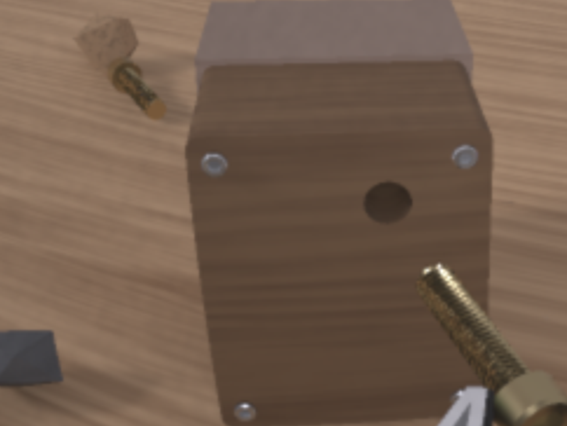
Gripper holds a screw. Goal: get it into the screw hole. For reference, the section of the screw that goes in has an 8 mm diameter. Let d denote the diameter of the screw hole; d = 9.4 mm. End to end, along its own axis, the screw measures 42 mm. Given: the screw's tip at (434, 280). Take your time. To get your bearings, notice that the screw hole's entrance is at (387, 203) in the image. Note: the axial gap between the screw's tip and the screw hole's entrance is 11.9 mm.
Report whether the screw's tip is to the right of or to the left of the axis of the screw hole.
right
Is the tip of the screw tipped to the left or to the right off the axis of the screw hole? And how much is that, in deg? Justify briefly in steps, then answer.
Tip at (434, 280)
30 mm back along its center line: (510, 382)
If it were straight, that would be at (458, 381)
The difference has a component of 51.4 px to the right
At about 6.05 px/mm, that's 51.4 / 6.05 = 8.5 mm
Its rear end leans asin(8.5 / 30) = 16° that way, so its tip points to the left
=> 16 deg left
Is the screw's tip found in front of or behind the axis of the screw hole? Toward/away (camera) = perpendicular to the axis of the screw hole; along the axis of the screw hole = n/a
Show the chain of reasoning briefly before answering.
Tip at (434, 280), screw hole at (387, 203)
Gap along the axis ≈ 11.9 mm
Pushed straight in, it lands at (426, 247)
Its miss has a component of 50.3 px away from the viewer
Scale that way ≈ 4.39 px/mm
Offset = 50.3 / 4.39 = 11.5 mm
=> behind
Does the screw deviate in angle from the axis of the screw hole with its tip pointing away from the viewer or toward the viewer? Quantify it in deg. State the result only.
8 deg toward
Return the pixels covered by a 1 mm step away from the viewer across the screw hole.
4.5
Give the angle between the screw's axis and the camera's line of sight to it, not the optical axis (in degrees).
45
